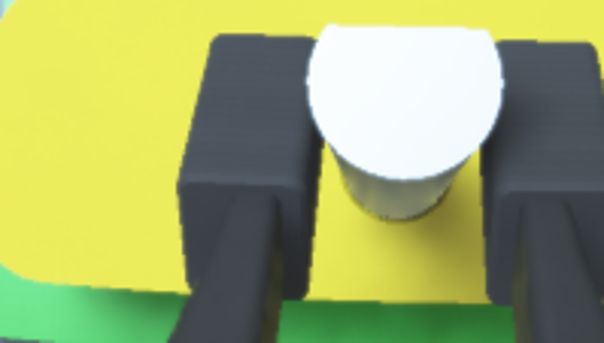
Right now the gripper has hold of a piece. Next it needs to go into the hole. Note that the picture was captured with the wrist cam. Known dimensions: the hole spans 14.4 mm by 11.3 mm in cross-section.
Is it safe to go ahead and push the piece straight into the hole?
Yes. It's lined up and straight, so push it straight in.

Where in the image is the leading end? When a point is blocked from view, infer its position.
[397, 166]

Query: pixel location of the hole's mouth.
[397, 165]

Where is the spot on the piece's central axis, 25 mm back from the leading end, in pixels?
[398, 150]

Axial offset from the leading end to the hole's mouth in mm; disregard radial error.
Unclear from nearly end-on: about 0 to 13 mm. A look from the side would help.

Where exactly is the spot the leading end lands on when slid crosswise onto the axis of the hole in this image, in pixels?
[397, 165]
